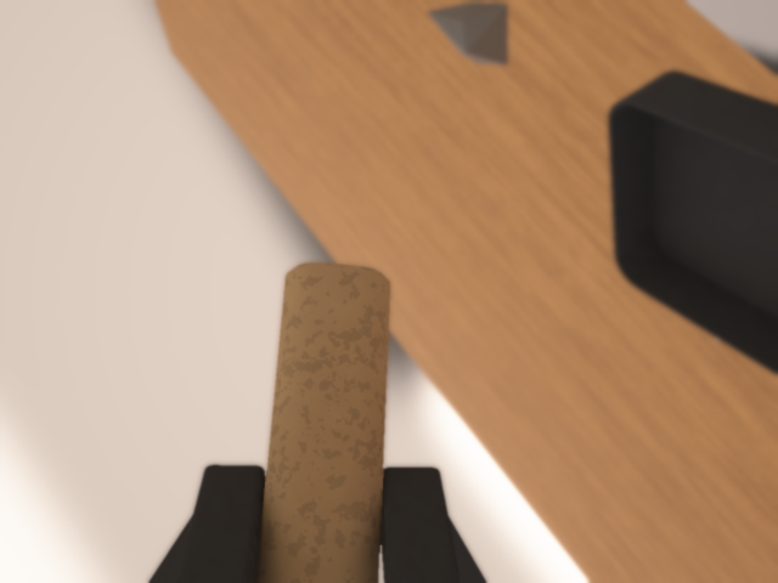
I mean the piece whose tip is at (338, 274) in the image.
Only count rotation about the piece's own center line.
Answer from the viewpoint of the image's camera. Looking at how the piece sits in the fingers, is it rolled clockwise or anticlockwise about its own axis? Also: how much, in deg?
clockwise, 4°
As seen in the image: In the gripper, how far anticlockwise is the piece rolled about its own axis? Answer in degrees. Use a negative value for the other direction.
-4
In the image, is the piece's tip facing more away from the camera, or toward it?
away
